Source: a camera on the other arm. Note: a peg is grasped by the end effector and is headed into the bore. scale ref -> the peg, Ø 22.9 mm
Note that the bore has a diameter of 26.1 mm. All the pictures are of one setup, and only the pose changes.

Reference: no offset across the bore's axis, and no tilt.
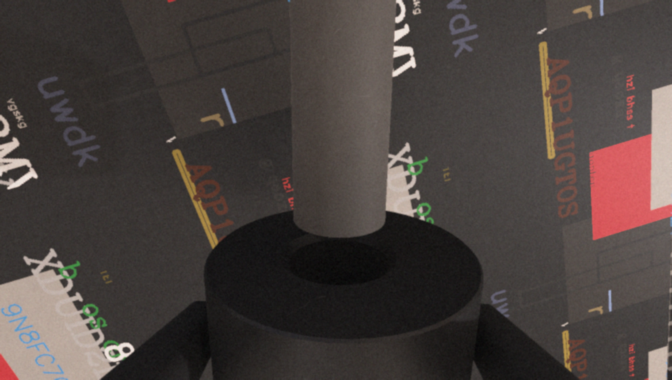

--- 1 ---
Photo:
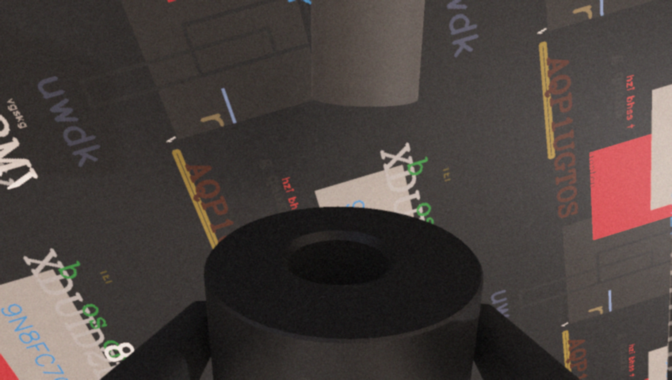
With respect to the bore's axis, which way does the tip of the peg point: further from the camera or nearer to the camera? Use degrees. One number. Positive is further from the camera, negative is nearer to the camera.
0
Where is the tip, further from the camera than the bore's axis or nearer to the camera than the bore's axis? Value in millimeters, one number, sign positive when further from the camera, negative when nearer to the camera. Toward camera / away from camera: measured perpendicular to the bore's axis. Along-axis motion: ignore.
-6.5
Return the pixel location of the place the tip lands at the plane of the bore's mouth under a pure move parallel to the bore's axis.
(358, 267)
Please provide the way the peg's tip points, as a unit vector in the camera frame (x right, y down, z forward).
[-0.01, 0.94, 0.34]

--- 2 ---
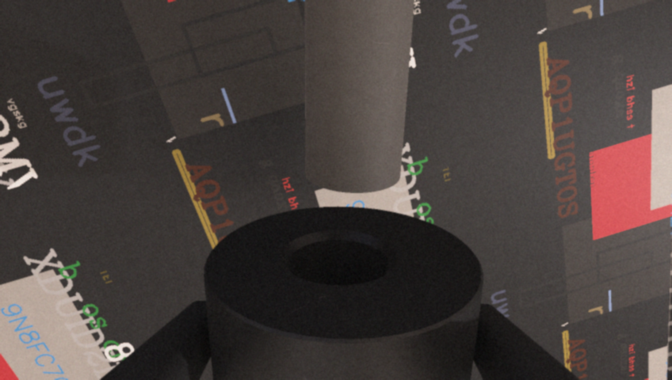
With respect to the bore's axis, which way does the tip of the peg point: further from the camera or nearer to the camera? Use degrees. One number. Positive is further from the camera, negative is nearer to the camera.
5
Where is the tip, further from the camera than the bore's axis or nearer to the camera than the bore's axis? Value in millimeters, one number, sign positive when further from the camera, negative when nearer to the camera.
0.3
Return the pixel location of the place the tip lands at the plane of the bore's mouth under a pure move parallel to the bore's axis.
(350, 254)
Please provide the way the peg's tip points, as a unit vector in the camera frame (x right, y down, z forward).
[-0.02, 0.91, 0.41]

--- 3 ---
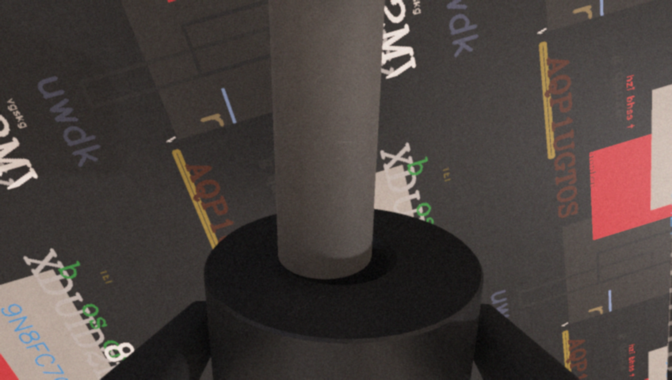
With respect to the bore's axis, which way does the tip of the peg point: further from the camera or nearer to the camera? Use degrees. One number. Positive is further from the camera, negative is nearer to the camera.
4
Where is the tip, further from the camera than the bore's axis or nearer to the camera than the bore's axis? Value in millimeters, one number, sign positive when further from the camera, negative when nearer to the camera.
-4.9
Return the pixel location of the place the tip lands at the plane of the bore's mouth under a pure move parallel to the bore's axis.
(324, 263)
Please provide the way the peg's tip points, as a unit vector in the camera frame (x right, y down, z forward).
[-0.02, 0.91, 0.41]

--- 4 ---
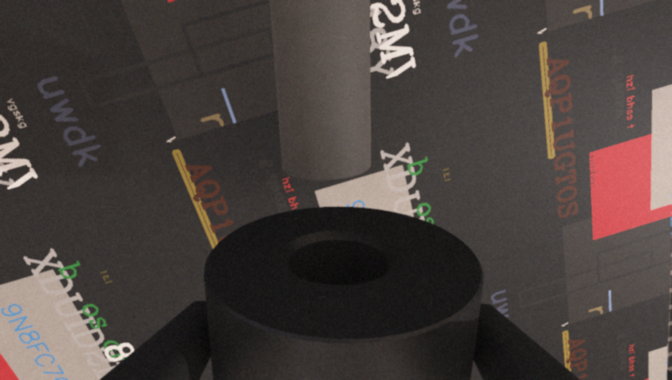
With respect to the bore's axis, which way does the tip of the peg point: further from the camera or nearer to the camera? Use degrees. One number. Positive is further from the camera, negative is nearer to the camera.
1
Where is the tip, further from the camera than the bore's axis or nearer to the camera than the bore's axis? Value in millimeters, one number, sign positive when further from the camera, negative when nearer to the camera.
8.2
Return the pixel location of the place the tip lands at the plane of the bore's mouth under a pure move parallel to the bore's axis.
(326, 240)
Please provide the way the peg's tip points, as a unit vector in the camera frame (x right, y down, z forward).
[0.03, 0.93, 0.36]

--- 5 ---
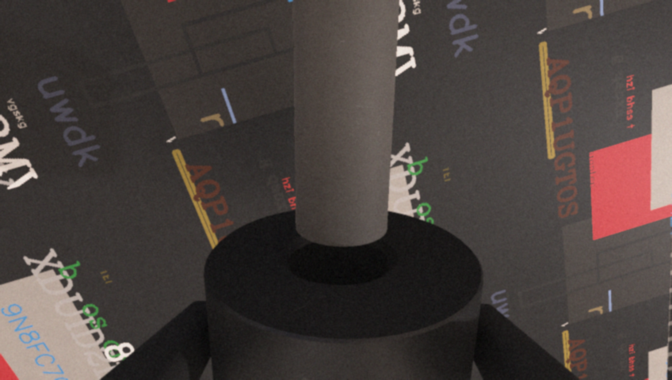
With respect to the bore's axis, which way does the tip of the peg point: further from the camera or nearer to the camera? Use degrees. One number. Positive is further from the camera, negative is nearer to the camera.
0
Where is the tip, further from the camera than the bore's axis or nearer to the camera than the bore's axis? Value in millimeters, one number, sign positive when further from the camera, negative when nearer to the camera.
0.0
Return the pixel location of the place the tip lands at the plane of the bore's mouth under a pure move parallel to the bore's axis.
(340, 254)
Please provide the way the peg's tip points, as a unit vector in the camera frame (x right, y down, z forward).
[-0.02, 0.94, 0.34]

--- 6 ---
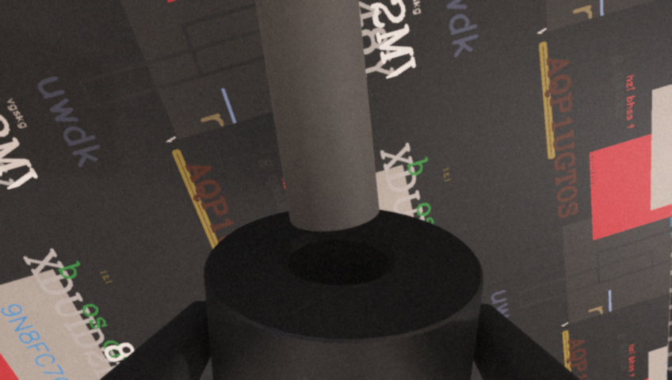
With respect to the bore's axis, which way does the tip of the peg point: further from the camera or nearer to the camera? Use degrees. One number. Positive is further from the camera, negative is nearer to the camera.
-2
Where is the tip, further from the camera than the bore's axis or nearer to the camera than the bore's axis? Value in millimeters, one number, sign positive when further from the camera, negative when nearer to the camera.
2.7
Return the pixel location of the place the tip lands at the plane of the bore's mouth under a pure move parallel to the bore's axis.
(334, 250)
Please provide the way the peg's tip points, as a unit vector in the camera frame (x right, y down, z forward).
[0.12, 0.94, 0.31]
